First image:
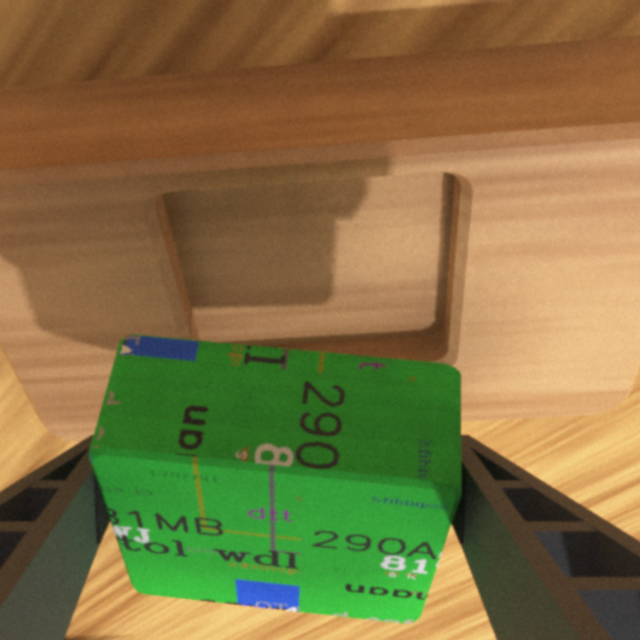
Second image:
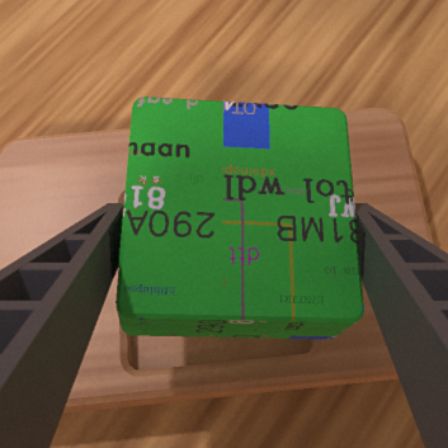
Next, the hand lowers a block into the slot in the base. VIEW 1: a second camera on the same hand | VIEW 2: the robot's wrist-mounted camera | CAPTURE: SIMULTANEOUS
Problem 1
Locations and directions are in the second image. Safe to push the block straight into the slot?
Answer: Not yet. Tilt the block's back end 6.7° left, pivoting on its leading end. Twist it 5.5° counterclockwise, as seen from its back end. Move the block 5.9 mm left and 1.0 mm down in the image. Then slide it straight in.
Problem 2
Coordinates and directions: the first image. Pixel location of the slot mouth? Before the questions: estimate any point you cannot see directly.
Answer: [315, 292]
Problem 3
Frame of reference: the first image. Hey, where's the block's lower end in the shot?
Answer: [287, 436]
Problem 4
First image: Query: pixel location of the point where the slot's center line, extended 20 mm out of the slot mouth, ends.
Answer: [317, 369]
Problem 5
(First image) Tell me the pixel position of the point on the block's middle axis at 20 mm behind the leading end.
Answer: [274, 534]
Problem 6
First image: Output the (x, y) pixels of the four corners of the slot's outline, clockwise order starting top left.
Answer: [150, 200], [463, 177], [448, 367], [200, 381]
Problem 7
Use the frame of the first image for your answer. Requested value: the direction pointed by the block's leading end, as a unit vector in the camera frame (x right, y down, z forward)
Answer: [0.12, -0.80, 0.59]
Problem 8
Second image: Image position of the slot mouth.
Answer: [214, 267]
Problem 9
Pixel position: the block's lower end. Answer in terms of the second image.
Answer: [232, 232]
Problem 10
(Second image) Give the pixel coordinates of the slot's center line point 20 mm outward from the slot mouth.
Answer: [212, 250]
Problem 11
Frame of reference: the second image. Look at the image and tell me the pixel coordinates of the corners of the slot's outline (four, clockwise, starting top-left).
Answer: [123, 192], [291, 177], [316, 351], [126, 370]
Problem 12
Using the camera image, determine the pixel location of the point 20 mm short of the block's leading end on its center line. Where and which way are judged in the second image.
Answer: [241, 205]
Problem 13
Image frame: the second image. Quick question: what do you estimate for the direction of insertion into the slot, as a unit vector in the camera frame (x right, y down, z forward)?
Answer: [0.00, 0.43, 0.90]
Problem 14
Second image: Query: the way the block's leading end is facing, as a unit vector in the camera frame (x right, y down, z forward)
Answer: [-0.12, 0.45, 0.89]
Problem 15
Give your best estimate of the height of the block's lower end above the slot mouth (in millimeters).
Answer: 34.7 mm
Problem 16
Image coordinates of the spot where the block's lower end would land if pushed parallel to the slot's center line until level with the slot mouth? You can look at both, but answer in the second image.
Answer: [232, 264]
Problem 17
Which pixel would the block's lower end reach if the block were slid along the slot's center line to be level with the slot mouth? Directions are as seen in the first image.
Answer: [286, 295]
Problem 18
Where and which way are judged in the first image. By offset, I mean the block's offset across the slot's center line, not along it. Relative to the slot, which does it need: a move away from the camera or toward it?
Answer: toward
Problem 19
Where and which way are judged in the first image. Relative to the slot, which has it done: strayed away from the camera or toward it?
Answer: away
